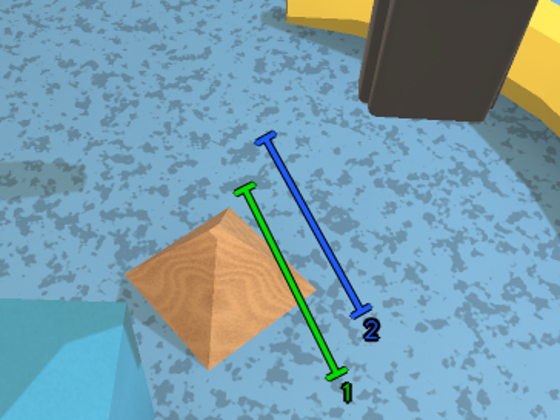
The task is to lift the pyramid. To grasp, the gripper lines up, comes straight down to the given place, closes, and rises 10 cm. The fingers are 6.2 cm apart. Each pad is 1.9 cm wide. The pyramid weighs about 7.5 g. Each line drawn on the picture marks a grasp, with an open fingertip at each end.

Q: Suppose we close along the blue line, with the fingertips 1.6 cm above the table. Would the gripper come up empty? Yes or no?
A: Yes
